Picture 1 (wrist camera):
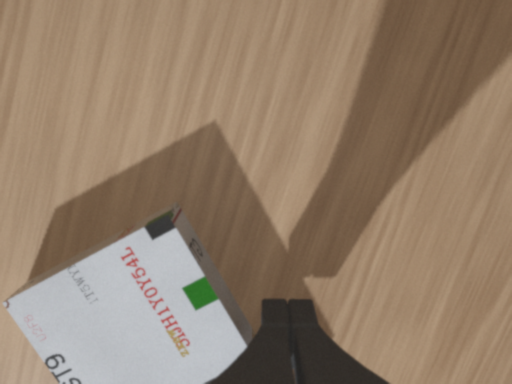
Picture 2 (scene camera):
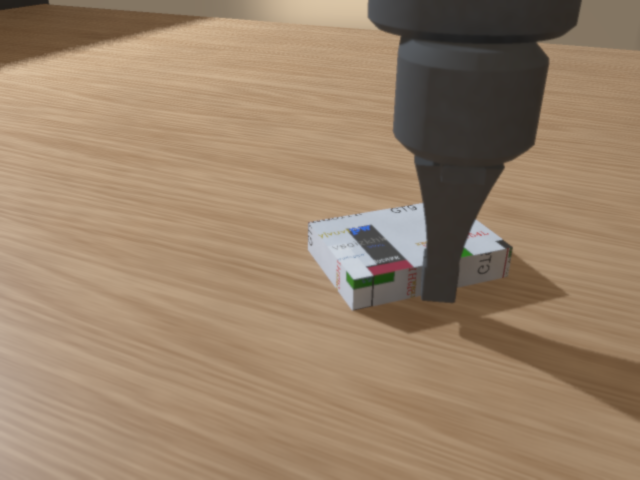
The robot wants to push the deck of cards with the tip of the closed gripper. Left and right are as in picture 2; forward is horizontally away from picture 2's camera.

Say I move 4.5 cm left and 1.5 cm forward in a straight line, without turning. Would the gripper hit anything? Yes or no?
Yes
